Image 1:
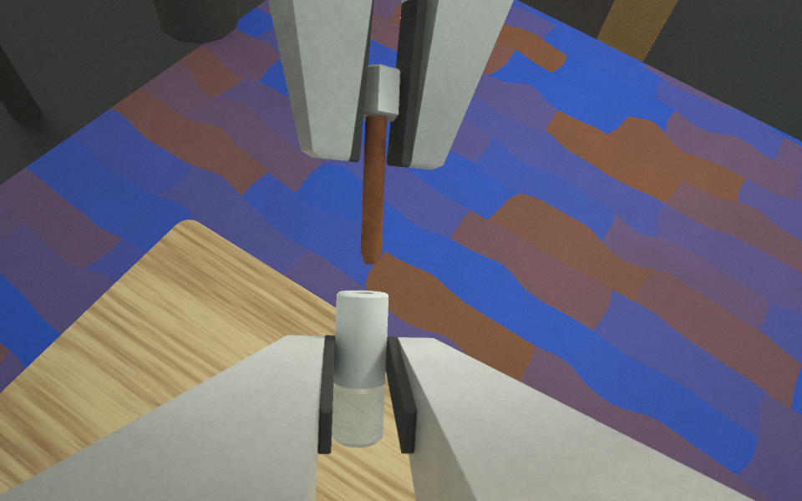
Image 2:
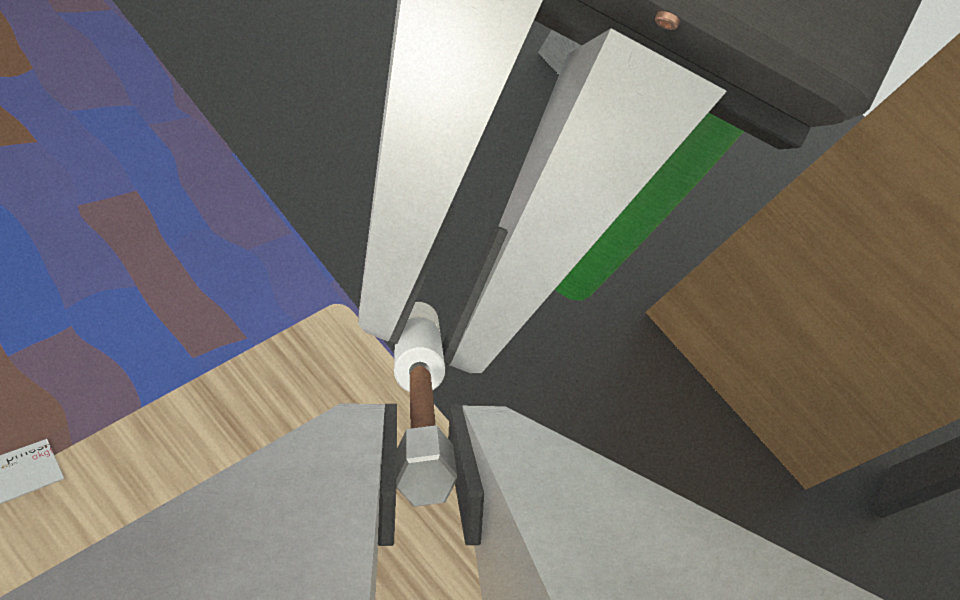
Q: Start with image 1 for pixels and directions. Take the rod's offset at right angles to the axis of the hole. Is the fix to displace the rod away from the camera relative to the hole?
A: Yes
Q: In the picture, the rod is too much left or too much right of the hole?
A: Too much right
